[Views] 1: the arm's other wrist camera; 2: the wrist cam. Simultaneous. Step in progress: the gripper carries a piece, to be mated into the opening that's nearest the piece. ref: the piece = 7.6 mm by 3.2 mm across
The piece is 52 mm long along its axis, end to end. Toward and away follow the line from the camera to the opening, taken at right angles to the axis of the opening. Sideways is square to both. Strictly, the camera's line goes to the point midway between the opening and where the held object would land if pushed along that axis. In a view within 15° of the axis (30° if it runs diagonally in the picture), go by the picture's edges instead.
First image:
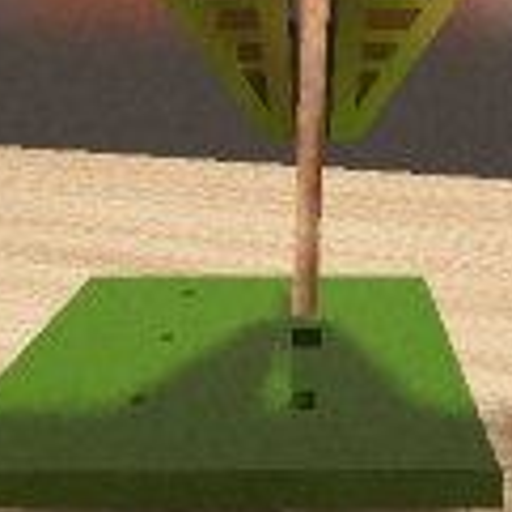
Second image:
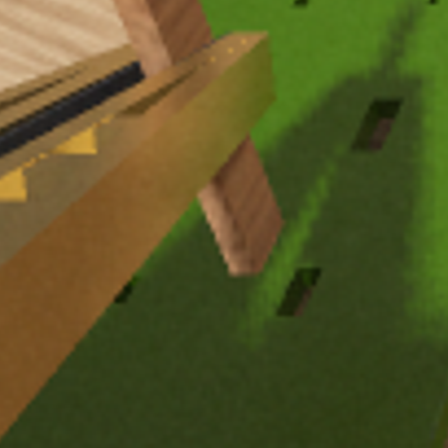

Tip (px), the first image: [304, 309]
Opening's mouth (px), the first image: [303, 399]
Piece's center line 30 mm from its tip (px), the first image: [312, 82]
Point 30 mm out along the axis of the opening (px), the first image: [303, 180]
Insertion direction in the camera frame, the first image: [0.00, 1.00, 0.08]
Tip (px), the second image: [258, 249]
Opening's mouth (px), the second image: [299, 291]
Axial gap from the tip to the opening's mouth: 13 mm
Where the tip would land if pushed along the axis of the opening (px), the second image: [289, 316]
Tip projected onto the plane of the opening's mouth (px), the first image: [304, 408]
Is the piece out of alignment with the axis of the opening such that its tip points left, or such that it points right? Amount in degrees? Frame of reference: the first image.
Left, 2.1°
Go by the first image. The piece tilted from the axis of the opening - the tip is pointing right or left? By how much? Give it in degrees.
Left, 2.1°
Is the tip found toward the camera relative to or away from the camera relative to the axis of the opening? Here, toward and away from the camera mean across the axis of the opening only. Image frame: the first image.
Toward
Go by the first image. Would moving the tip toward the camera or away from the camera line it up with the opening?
Away
